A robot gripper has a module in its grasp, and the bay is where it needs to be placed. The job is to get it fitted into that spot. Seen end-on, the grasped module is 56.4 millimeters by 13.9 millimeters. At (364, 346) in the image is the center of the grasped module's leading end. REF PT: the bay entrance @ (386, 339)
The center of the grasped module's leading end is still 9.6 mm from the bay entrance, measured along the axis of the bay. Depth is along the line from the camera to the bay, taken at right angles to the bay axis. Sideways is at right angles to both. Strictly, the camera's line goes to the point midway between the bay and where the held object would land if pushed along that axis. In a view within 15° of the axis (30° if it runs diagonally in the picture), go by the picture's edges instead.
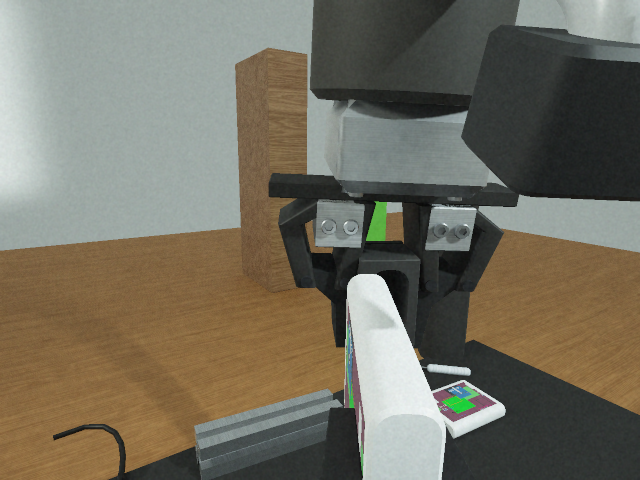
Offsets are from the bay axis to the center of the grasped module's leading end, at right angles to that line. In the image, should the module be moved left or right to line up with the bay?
Right

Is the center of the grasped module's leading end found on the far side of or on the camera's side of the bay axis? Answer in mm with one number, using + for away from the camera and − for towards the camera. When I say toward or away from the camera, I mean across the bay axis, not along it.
-6.5

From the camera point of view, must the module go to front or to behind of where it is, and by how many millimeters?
To behind, 6.5 mm

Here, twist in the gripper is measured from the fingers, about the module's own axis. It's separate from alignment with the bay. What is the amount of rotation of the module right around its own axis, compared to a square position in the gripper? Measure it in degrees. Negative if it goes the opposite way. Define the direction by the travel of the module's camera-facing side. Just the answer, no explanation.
0

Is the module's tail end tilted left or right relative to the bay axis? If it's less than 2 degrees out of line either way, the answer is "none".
Left

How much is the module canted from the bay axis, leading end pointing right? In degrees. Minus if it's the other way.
4

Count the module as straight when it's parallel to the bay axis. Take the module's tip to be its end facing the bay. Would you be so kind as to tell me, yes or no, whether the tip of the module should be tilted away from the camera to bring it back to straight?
No

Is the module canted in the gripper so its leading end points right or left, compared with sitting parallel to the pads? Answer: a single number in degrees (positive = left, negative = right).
0

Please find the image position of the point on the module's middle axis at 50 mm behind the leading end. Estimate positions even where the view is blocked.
(384, 453)

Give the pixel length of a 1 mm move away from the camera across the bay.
2.3

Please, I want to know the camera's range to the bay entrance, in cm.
16.0 cm

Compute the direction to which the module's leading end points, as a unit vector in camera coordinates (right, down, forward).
[0.01, -0.25, 0.97]

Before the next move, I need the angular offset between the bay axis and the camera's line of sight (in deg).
31 degrees

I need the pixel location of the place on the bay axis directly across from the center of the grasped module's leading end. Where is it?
(392, 352)

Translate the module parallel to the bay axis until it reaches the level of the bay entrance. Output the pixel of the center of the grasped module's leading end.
(360, 333)

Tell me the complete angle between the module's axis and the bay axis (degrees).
4 degrees
